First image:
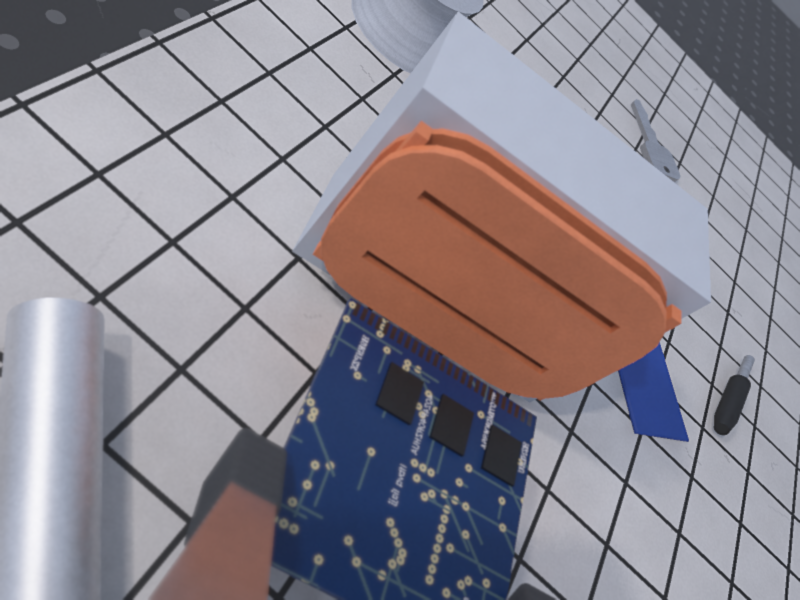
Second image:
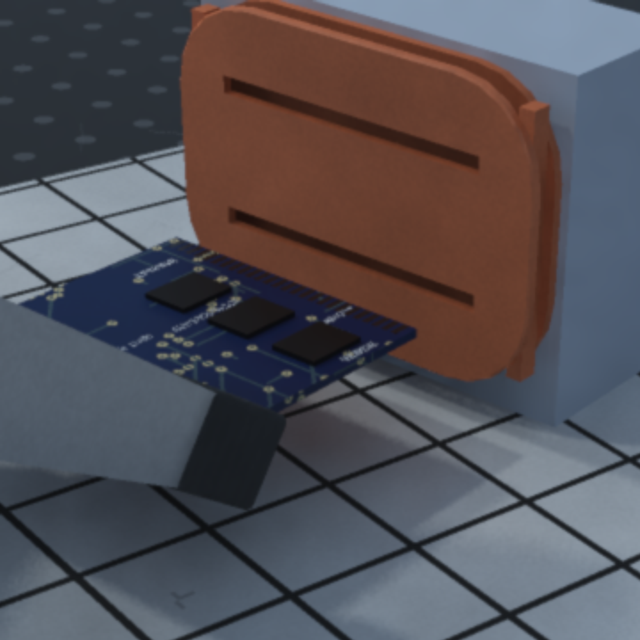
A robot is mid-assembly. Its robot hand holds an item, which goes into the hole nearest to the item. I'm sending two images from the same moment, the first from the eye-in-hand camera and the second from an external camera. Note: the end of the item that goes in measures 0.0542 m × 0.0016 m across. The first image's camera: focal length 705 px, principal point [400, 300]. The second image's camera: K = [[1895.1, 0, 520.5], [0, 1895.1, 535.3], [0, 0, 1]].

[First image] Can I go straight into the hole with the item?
Yes. It's lined up and straight, so push it straight in.
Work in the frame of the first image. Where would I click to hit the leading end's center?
[446, 360]
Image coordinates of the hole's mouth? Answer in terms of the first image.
[458, 315]
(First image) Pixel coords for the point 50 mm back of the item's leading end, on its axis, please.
[386, 565]
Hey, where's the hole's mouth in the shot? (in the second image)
[346, 257]
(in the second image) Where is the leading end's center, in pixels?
[292, 284]
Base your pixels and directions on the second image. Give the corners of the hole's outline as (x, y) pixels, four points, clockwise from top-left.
[228, 206], [474, 295], [473, 312], [228, 222]
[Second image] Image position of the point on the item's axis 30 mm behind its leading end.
[165, 345]
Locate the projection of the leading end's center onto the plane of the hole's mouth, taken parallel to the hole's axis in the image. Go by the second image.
[347, 258]
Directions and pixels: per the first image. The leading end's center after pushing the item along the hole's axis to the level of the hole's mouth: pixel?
[458, 316]
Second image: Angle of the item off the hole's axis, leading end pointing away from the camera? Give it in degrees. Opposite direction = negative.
0
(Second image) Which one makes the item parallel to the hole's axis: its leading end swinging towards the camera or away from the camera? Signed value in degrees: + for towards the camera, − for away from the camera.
0
